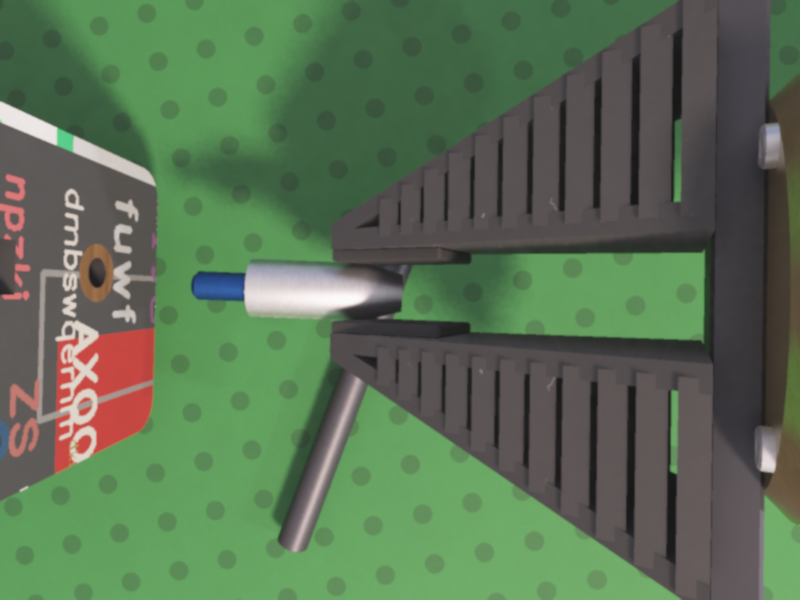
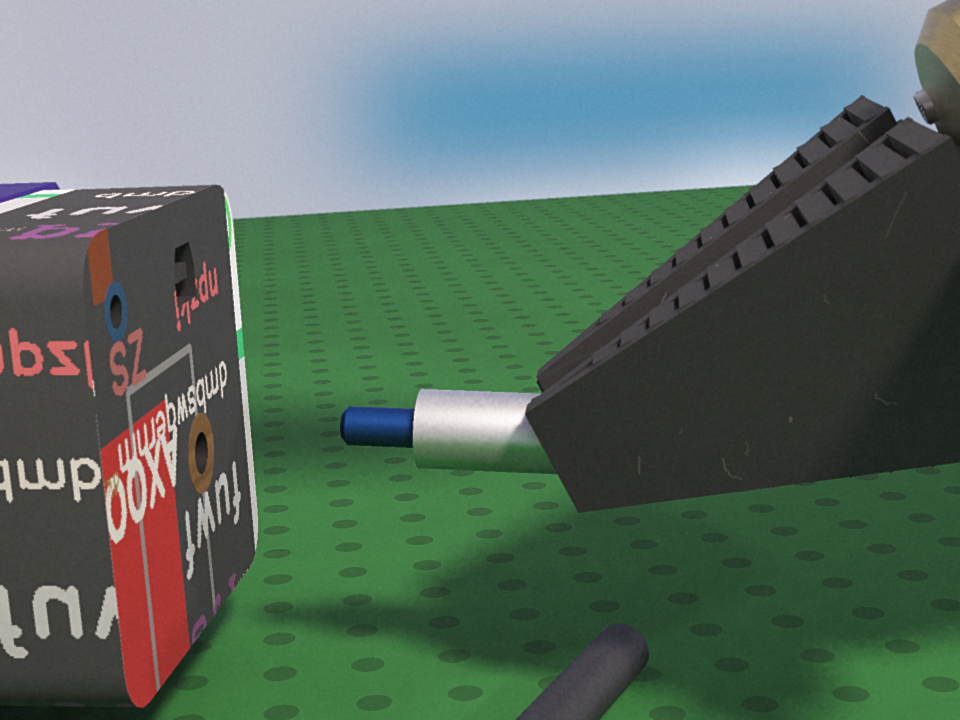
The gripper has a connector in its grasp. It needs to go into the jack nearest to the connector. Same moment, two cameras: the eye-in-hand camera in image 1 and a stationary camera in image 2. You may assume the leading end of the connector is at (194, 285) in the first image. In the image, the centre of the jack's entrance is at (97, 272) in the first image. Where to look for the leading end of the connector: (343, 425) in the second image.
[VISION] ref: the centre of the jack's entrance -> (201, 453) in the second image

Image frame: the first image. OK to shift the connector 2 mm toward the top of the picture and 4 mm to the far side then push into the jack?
Not yet. Swing the connector's rear end 3 degrees to the near side, pivoting on its tip. Then make that move, and guide it straight in.
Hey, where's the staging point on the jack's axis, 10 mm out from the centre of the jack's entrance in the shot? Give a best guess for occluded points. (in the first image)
(146, 274)
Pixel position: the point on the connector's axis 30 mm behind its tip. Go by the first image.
(351, 291)
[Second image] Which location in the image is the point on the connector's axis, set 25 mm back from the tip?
(519, 432)
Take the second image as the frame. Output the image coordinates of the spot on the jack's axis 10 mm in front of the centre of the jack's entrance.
(268, 452)
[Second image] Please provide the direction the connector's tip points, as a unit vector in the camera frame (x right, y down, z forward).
[-0.99, -0.03, 0.13]
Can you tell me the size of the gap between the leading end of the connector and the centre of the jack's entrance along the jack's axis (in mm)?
22 mm
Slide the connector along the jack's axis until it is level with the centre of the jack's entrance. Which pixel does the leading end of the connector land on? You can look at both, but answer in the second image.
(194, 427)
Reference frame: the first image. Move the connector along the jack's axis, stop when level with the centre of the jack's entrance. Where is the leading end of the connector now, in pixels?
(83, 282)
